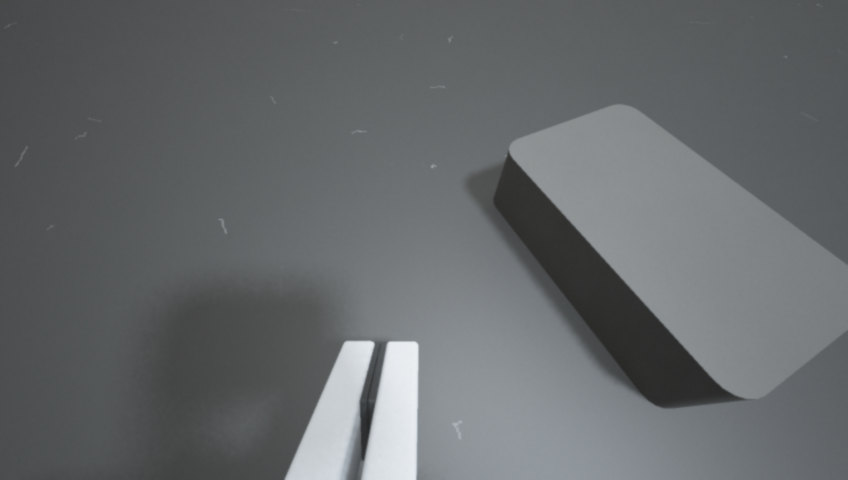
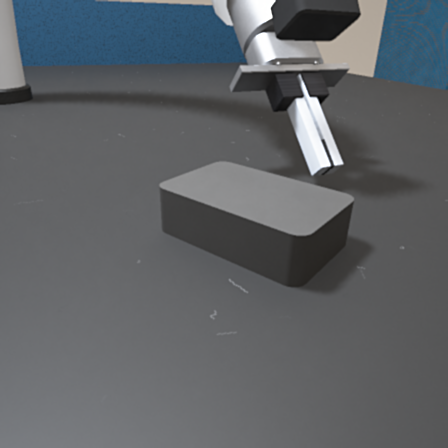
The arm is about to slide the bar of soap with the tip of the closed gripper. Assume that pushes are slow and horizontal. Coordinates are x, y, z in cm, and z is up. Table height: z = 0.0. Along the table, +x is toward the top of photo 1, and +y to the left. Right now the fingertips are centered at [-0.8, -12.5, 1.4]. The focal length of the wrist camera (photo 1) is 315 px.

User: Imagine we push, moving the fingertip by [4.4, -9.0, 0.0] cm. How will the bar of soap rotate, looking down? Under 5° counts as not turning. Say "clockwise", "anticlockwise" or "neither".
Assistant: neither

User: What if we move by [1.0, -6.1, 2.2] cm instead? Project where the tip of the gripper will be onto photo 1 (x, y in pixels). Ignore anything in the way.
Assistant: [639, 301]

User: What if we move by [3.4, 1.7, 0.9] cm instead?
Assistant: [329, 241]

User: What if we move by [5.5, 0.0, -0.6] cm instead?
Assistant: [393, 216]

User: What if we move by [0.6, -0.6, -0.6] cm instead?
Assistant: [405, 347]

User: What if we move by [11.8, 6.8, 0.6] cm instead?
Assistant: [246, 85]

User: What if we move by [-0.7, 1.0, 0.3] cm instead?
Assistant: [338, 392]

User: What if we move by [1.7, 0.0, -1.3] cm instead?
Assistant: [388, 318]
